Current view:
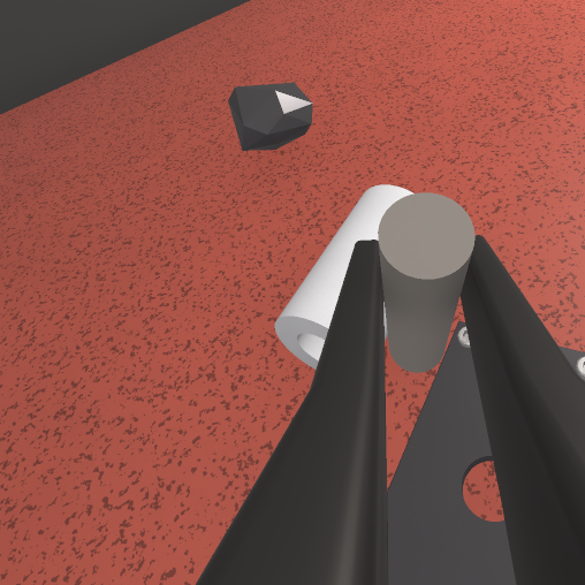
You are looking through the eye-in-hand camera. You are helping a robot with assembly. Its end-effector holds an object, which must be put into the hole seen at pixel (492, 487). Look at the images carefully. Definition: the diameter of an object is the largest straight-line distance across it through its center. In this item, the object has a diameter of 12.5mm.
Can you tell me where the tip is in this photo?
x=416, y=343

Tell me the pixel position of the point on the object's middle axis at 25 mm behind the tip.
x=420, y=307

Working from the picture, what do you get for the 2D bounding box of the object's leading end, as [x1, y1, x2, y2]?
[388, 316, 445, 372]

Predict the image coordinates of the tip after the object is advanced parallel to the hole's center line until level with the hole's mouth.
x=443, y=429

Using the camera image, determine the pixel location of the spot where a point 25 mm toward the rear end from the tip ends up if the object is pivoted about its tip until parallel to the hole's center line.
x=393, y=268

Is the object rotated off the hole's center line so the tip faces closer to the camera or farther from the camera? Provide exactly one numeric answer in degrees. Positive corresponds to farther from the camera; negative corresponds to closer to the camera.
+21.2

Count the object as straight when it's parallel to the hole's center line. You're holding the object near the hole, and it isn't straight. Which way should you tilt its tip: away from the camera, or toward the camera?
toward

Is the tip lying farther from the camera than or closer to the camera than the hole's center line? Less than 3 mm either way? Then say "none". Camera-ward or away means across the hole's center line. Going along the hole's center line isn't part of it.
farther

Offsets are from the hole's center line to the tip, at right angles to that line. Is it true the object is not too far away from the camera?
No

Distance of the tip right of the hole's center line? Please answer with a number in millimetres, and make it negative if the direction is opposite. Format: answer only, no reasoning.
-8.4

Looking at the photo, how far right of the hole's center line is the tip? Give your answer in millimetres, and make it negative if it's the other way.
-8.4

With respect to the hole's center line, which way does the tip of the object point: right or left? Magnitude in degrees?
6.9 degrees left

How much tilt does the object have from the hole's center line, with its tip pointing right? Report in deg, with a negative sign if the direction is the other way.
-6.9

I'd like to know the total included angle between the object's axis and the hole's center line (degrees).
22.2
